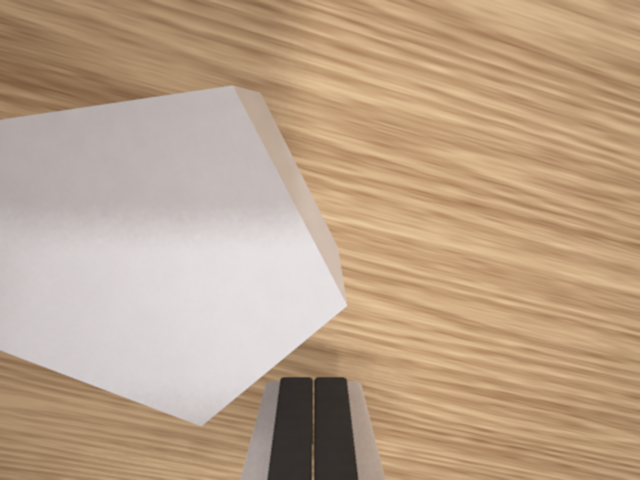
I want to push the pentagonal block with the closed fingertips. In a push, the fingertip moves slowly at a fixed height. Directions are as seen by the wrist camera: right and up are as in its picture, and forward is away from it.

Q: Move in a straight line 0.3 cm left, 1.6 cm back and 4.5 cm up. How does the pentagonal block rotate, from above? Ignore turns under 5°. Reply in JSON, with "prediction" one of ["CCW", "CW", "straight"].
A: {"prediction": "CCW"}
